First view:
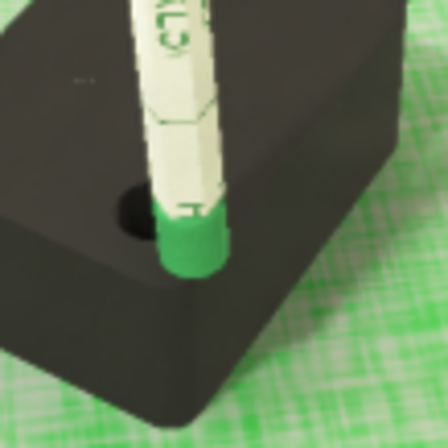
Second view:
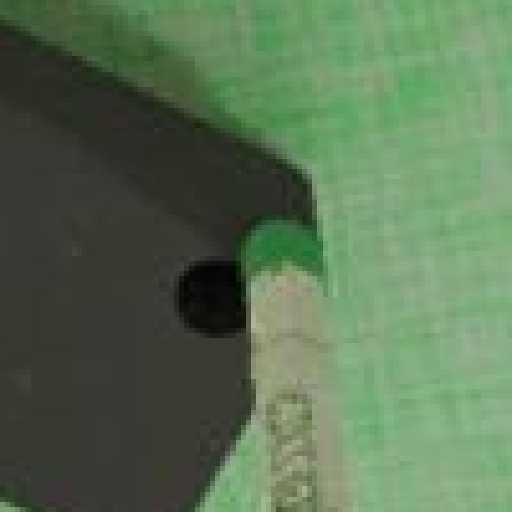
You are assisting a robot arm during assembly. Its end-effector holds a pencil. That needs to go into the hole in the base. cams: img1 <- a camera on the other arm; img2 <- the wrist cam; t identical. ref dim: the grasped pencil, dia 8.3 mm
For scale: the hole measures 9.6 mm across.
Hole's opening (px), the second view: (217, 298)
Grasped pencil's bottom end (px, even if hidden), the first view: (194, 256)
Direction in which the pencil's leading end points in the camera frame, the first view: [0.09, 0.72, 0.69]
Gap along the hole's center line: 0.3 mm
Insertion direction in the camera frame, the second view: [0.04, -0.27, 0.96]
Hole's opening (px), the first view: (152, 211)

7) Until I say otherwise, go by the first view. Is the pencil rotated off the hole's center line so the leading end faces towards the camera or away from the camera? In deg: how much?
Away, 1°
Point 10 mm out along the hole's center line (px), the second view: (216, 335)
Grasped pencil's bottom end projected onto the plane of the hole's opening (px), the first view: (194, 257)

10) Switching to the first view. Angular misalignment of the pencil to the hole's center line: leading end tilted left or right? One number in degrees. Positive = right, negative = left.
+3
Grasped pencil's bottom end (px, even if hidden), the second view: (281, 252)
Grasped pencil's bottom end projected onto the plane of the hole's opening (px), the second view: (280, 251)

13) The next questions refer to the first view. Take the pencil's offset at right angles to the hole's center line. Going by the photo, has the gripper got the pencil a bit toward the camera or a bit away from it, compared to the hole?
A bit toward the camera, 7.6 mm.

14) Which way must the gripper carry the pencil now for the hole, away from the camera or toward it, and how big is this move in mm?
Away from the camera, 7.6 mm.
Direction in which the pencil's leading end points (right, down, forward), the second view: [0.02, -0.32, 0.95]
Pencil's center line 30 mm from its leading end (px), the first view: (177, 81)

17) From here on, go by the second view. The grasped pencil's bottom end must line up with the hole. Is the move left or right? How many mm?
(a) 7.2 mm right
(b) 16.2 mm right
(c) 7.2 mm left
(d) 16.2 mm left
c

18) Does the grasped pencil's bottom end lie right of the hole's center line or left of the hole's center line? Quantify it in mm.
Right, 7.2 mm
